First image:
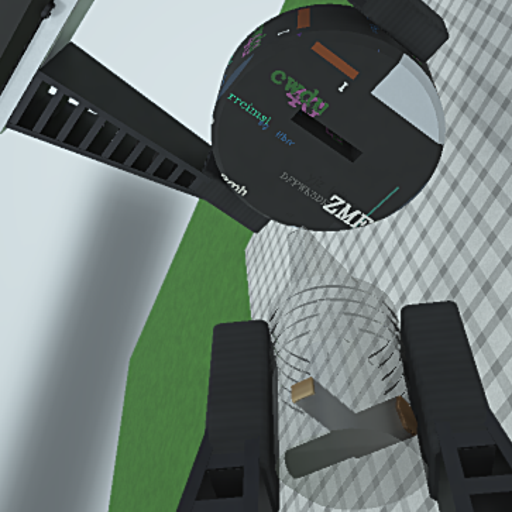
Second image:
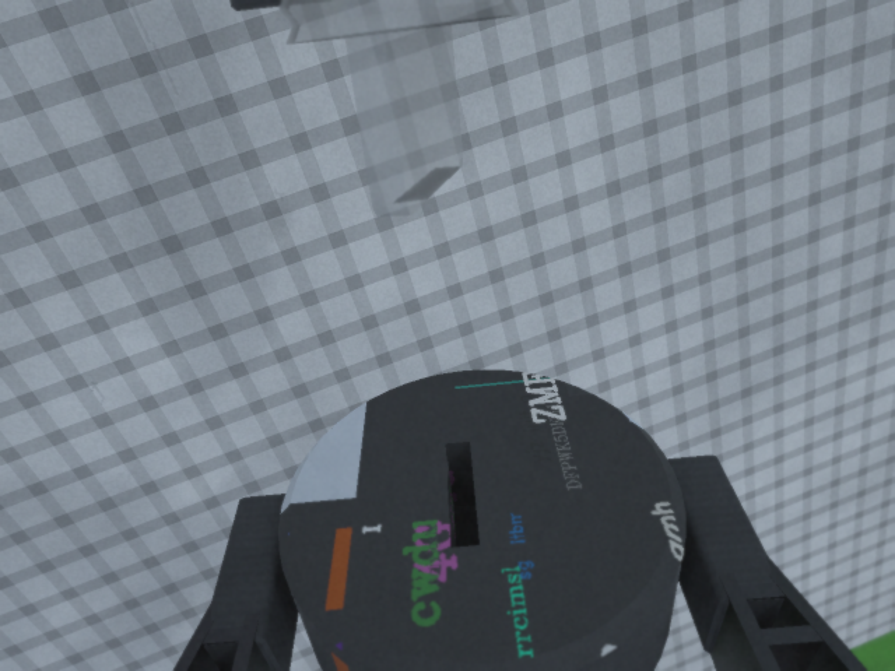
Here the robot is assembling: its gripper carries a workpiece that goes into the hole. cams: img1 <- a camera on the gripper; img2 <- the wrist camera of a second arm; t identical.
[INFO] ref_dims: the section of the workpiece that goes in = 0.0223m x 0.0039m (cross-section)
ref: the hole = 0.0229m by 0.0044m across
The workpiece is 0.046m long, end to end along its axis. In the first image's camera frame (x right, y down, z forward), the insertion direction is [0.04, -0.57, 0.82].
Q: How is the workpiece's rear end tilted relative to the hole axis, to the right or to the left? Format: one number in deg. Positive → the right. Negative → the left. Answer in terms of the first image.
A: 5
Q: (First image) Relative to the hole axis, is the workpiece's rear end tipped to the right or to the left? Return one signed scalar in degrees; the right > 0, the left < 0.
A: 5
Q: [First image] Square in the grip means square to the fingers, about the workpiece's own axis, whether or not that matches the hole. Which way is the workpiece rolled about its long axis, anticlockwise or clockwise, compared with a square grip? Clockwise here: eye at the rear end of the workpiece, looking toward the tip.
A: anticlockwise
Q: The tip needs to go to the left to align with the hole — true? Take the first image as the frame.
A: no
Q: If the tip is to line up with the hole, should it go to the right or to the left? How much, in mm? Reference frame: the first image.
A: right, 1.5 mm
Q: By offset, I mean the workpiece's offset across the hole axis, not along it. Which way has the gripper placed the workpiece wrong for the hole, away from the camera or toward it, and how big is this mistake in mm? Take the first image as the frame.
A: Toward the camera, 1.3 mm.
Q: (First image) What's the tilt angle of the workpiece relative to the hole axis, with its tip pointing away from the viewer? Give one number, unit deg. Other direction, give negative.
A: -4
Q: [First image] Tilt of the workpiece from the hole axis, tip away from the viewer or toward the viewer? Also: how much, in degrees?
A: toward, 4°
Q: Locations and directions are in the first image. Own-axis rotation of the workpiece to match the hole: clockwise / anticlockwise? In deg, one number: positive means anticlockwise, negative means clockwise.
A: 17
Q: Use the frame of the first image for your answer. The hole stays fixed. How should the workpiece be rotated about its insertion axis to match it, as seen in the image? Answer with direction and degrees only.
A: counterclockwise 17 degrees
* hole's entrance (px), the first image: (327, 136)
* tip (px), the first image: (324, 258)
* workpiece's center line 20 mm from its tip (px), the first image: (334, 335)
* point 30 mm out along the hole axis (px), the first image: (329, 199)
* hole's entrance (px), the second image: (461, 489)
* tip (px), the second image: (424, 188)
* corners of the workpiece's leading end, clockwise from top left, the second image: (376, 216), (435, 167), (462, 166), (410, 215)
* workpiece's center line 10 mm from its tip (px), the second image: (413, 98)
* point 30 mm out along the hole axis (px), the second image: (443, 340)
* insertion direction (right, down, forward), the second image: [0.10, 0.83, 0.55]
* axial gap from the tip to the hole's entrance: 52.7 mm
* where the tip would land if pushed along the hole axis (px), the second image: (461, 498)
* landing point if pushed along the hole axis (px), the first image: (321, 132)
